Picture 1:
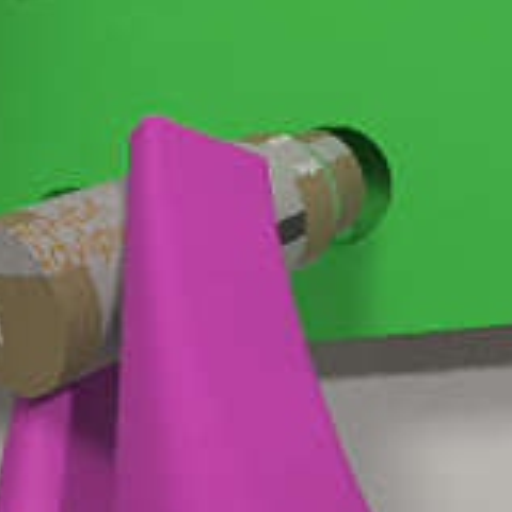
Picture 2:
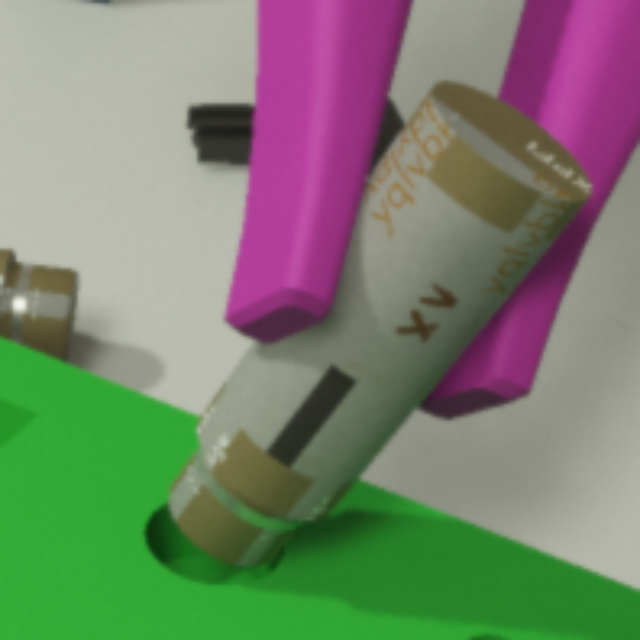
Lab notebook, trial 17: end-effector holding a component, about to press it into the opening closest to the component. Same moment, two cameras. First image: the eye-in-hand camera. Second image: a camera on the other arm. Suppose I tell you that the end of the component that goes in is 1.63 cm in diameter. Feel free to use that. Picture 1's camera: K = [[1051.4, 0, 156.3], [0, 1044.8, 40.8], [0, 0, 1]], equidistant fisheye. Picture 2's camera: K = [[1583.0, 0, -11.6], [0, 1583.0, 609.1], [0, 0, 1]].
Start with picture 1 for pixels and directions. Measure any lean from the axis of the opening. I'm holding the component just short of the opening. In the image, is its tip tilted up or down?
Up
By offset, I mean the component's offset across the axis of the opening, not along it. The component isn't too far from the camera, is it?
Yes, it is.
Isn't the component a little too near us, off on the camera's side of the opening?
No
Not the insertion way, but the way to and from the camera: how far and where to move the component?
1 mm closer to the camera
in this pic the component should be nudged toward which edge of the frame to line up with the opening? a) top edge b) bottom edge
b
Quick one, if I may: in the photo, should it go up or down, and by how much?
Down, 1 mm
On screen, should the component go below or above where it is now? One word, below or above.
below
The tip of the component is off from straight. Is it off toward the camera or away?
toward
